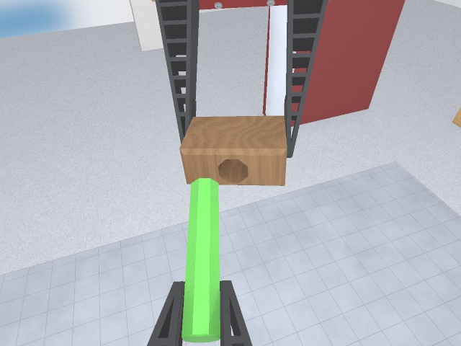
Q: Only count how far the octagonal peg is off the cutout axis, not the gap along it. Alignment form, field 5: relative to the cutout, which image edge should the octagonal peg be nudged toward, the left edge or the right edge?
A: Right edge
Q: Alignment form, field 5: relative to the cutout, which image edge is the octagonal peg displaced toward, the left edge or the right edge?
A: Left edge
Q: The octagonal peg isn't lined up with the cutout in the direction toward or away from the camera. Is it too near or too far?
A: Too far
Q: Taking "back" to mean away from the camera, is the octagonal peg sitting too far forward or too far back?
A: too far back
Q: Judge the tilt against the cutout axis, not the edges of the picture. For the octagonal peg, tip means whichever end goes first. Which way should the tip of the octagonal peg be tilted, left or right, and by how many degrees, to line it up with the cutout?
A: Right, 10 degrees
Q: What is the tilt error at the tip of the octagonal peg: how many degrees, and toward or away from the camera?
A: 11° toward the camera
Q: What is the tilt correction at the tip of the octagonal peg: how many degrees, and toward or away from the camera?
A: 11° away from the camera
